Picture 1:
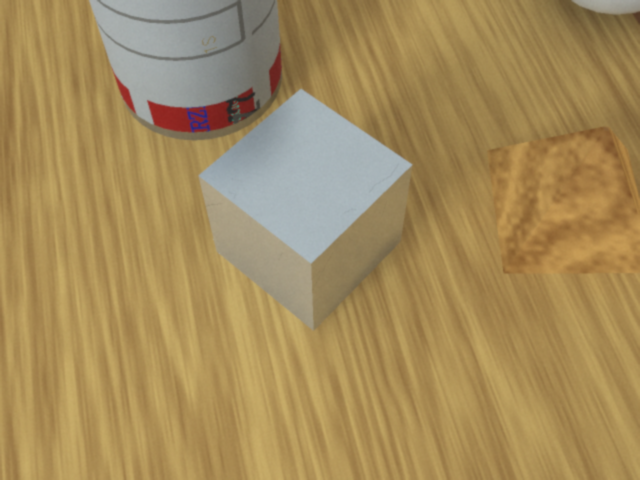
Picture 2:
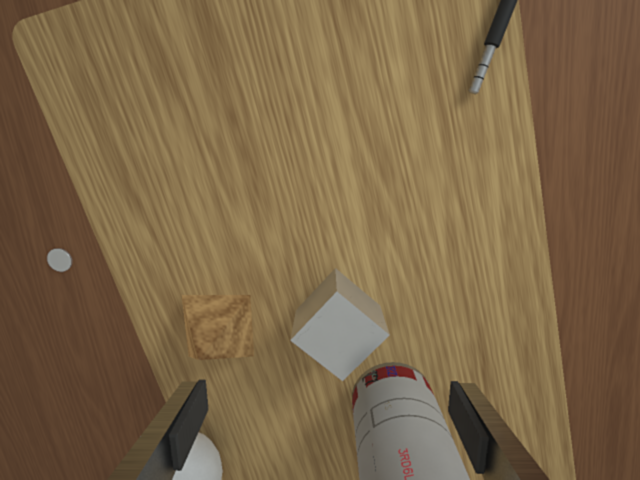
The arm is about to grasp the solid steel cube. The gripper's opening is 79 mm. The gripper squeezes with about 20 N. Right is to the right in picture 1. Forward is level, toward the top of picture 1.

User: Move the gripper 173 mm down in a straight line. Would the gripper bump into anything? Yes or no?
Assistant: Yes
